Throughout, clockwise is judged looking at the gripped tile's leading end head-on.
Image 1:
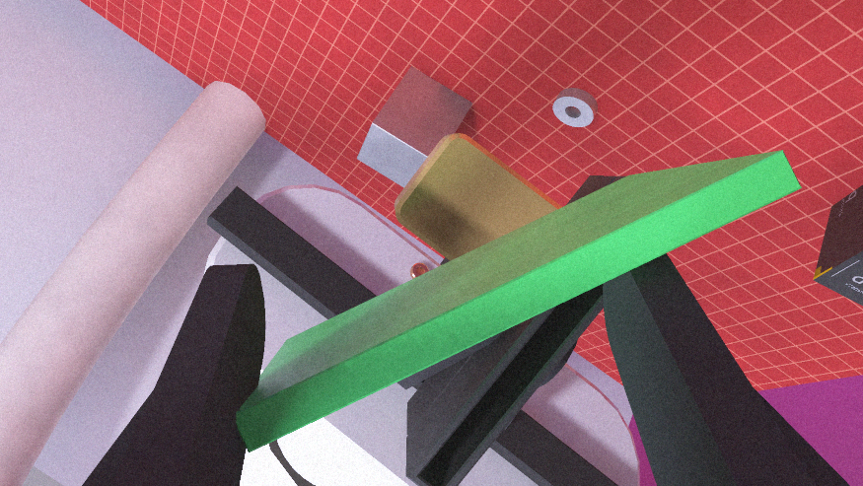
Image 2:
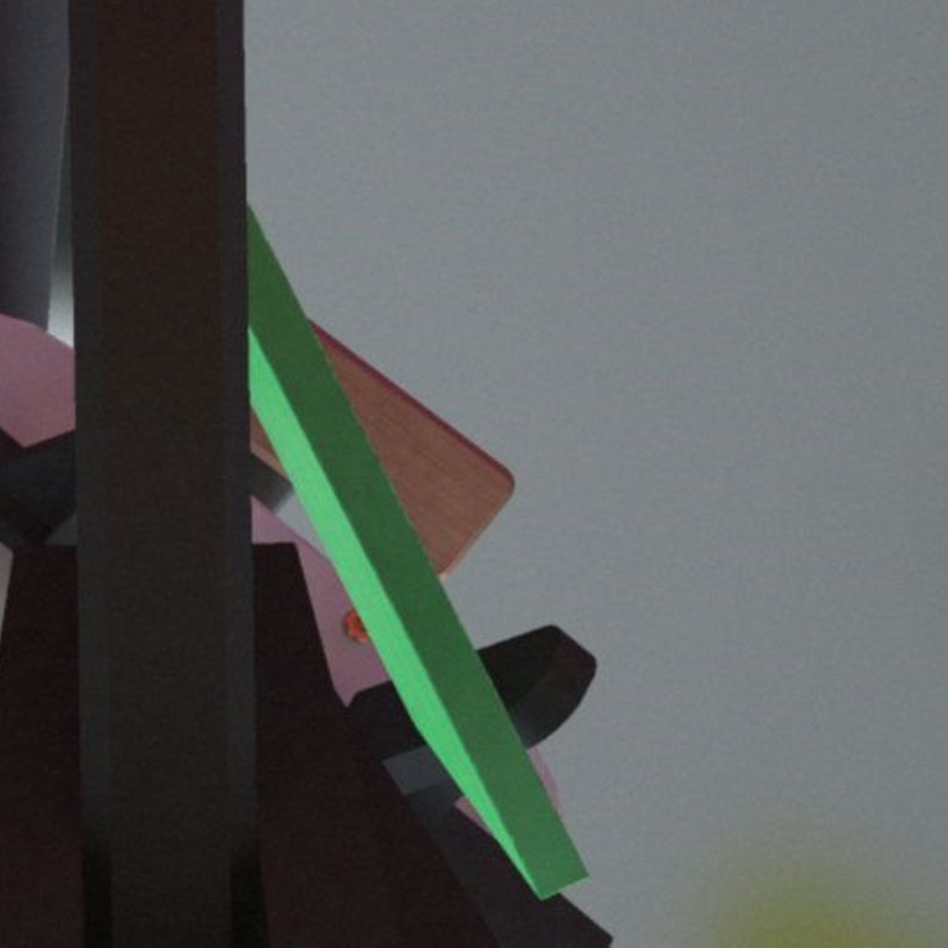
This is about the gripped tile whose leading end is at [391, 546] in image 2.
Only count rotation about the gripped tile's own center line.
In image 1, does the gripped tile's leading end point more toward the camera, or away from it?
away
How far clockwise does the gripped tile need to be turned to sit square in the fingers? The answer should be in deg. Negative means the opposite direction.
-23
